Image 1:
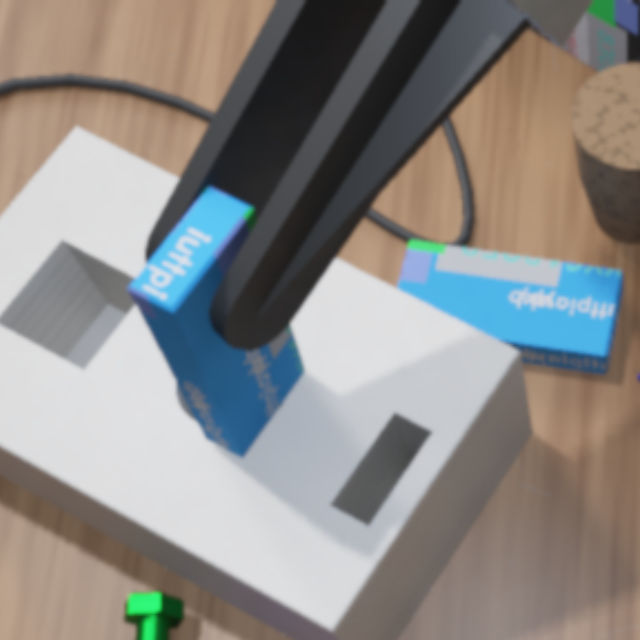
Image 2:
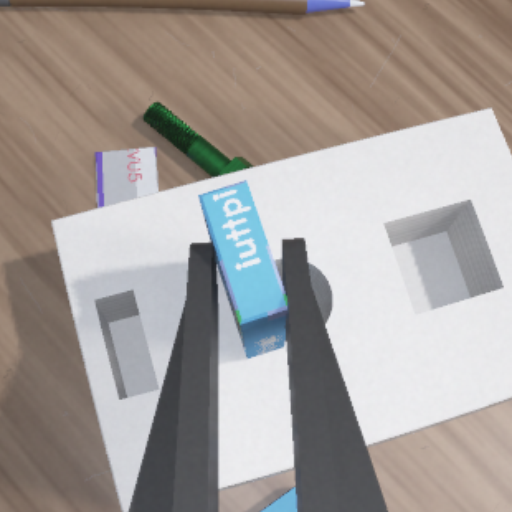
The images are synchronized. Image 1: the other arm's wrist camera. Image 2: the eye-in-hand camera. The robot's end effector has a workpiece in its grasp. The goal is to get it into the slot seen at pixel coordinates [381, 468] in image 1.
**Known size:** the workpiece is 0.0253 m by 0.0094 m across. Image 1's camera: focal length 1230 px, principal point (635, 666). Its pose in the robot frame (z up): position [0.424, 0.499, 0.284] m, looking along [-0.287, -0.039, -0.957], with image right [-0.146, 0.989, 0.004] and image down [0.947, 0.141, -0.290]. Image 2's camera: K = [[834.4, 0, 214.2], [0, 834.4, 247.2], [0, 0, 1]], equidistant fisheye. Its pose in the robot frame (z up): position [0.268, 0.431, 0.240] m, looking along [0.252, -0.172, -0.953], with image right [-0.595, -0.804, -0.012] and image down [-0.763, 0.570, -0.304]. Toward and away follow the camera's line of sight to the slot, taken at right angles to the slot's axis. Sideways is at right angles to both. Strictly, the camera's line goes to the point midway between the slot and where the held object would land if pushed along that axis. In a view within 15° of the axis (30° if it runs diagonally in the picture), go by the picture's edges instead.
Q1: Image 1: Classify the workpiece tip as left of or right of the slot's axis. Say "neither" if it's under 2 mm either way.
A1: Left

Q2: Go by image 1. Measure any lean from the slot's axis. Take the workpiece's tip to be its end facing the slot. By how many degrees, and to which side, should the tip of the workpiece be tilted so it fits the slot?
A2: 4.4° to the right

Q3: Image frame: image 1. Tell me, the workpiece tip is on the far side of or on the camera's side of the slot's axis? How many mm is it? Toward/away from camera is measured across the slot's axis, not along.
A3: Far side, 26.4 mm

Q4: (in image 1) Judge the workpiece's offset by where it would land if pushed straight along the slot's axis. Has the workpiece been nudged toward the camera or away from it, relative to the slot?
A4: Away from it

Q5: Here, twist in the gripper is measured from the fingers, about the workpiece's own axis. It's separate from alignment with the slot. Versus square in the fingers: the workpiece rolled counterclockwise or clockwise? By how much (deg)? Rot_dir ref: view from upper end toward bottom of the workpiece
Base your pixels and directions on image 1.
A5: Counterclockwise, 15.5°

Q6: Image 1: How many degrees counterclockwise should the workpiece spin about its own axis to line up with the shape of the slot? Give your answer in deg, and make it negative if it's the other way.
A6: -1.7
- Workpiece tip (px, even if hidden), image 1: (257, 405)
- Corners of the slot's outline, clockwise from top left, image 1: (394, 411), (433, 431), (368, 526), (329, 505)
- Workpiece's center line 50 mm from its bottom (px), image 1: (200, 268)
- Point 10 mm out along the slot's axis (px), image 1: (372, 447)
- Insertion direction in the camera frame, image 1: [0.00, 0.29, 0.96]
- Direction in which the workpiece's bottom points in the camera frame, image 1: [-0.08, 0.30, 0.95]
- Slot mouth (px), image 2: (126, 344)
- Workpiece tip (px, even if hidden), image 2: (249, 305)
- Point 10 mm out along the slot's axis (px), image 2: (121, 335)
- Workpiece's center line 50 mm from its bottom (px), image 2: (244, 258)
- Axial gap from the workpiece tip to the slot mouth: 0.9 mm
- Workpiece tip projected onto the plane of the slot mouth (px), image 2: (249, 305)
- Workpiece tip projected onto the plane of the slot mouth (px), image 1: (258, 407)
